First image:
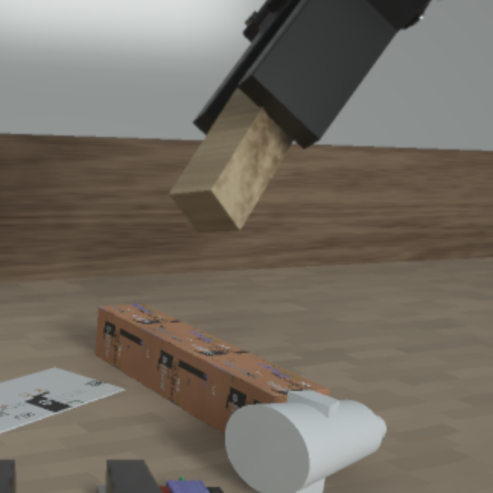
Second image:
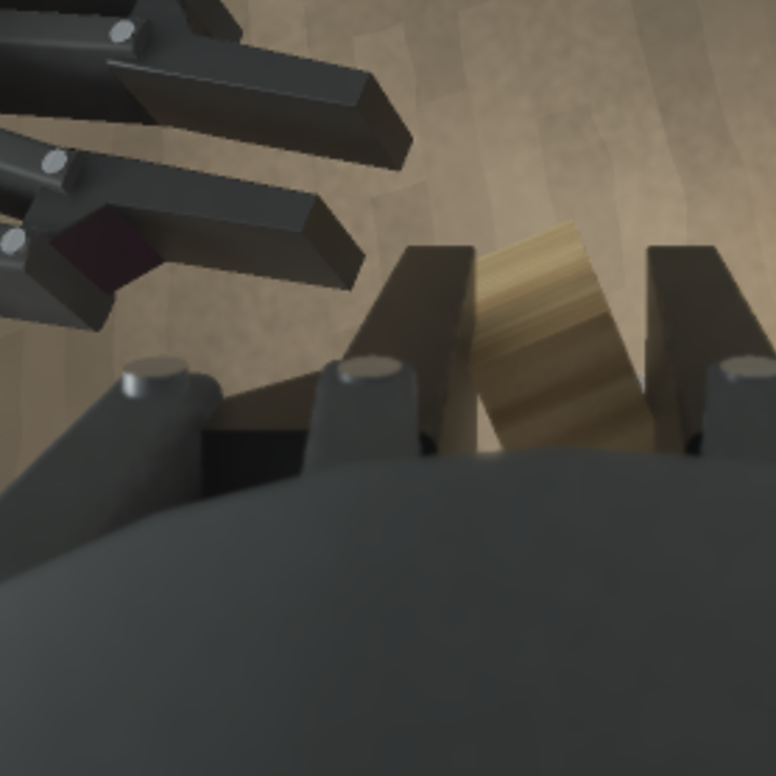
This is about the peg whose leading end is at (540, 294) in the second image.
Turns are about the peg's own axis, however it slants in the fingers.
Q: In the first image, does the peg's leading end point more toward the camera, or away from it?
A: toward
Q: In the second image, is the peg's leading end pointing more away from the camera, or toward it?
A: away
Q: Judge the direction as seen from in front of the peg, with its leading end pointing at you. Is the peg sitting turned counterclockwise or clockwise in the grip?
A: clockwise
